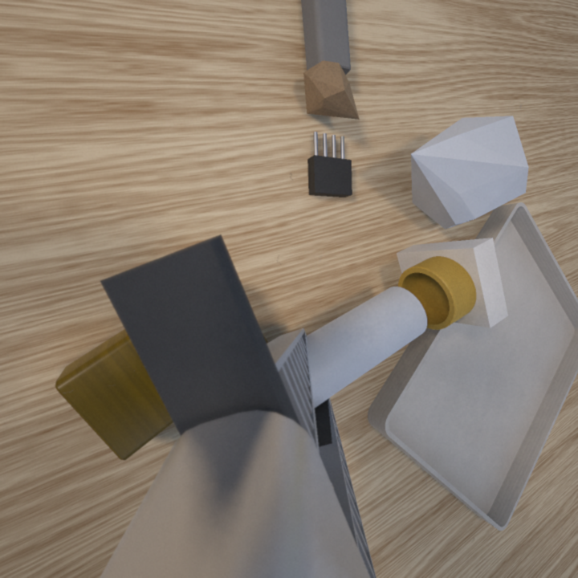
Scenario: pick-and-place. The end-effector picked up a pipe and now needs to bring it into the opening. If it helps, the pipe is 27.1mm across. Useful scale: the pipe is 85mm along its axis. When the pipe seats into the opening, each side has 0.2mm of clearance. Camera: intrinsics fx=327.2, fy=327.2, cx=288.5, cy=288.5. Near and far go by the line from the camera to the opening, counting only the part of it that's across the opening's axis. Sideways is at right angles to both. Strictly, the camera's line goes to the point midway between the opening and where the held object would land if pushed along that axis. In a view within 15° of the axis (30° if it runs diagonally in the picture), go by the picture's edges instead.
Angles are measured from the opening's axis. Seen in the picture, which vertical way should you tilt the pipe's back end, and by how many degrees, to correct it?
Up, 2°
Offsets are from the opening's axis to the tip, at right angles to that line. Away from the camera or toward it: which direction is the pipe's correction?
Toward the camera.
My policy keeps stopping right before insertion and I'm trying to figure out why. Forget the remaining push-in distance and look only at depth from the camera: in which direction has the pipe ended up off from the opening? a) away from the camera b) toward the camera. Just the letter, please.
a
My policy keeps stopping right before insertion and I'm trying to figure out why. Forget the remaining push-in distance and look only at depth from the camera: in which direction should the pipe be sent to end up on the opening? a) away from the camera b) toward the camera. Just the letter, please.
b
